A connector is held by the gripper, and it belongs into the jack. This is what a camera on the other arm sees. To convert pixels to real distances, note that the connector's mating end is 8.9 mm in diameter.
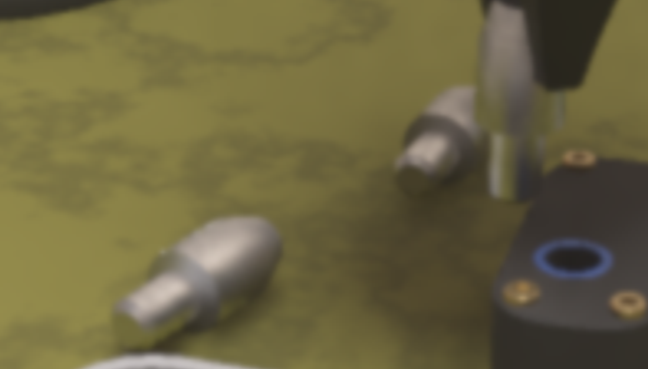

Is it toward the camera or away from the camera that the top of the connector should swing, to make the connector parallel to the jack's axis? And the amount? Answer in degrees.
0°

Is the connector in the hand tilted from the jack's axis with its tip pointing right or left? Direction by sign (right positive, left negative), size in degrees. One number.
-1

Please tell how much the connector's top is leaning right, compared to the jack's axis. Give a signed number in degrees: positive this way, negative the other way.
1

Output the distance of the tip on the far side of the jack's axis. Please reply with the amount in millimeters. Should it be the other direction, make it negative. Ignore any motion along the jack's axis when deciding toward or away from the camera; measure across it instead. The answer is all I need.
17

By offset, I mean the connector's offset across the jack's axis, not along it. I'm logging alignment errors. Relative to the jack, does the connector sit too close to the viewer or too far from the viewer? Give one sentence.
It sits too far from the viewer.

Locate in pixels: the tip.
[514, 196]

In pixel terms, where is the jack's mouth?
[573, 259]

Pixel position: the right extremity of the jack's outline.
[603, 260]

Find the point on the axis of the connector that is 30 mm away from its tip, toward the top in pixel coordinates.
[524, 27]

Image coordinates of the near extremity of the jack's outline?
[573, 273]

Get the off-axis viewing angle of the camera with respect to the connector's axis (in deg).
64°

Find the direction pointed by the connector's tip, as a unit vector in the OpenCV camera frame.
[-0.09, 0.92, 0.37]

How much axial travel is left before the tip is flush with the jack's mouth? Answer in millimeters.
2 mm

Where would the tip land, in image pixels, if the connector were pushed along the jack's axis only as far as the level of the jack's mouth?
[514, 208]
